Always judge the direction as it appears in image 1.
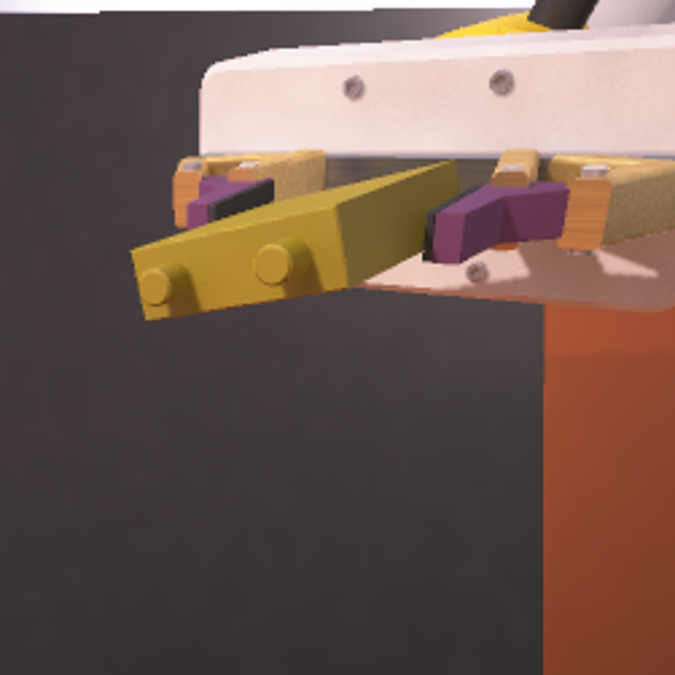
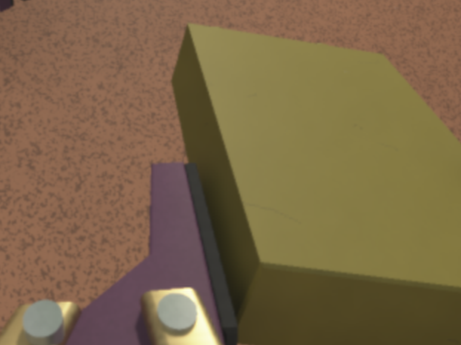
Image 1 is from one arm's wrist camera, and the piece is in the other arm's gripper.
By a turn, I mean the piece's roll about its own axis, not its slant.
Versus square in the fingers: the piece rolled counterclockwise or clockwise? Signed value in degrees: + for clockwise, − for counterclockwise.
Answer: -14

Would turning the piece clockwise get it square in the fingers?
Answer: Yes

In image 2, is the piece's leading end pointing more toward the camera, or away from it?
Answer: Away
